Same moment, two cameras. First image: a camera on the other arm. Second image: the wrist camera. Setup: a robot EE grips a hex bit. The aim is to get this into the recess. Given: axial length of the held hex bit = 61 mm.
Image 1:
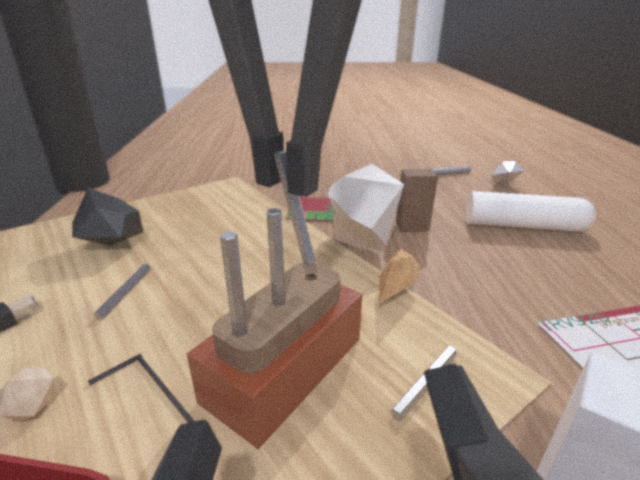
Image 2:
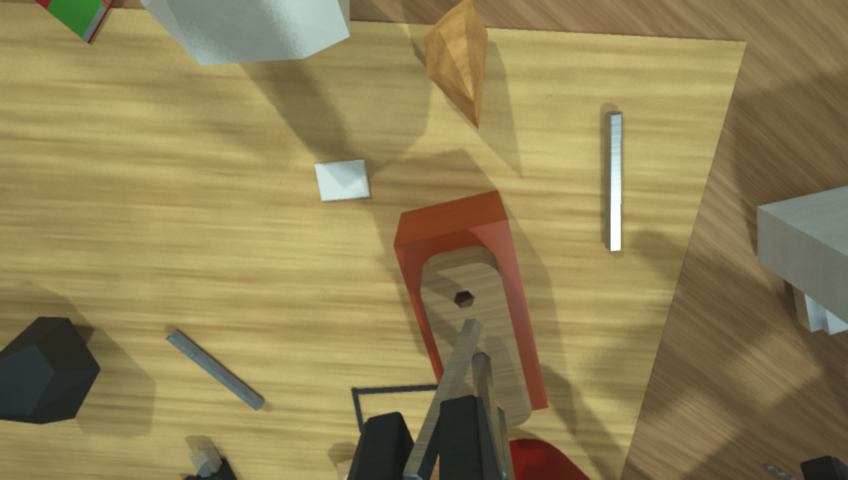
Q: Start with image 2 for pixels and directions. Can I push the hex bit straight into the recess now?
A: No. Swing the hex bit's back end 17° to the right and 3° nearer to the camera, pivoting on its tip. Roll it 3° clockwise, as seen from its back end. Shift the hex bit 2.4 mm to the left and 3.3 mm nearer to the camera. Then push it straight in.
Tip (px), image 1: x=309, y=262
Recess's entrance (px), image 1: x=311, y=277
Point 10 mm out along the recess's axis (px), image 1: x=311, y=262
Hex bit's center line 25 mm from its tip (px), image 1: x=298, y=220
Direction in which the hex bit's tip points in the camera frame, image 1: [0.23, 0.92, 0.33]
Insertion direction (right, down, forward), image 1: [-0.01, 0.87, 0.50]
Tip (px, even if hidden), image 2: x=473, y=325
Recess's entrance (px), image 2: x=464, y=299
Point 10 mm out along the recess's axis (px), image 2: x=465, y=314
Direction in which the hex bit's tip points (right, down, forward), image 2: [0.31, -0.44, 0.85]
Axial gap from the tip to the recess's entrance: 12.2 mm
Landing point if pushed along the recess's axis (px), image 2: x=471, y=306
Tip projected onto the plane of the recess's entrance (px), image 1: x=310, y=281
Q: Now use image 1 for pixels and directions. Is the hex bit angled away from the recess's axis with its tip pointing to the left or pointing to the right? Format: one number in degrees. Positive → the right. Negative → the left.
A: +13
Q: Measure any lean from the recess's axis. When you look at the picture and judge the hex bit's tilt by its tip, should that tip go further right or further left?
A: The tip should go further left.
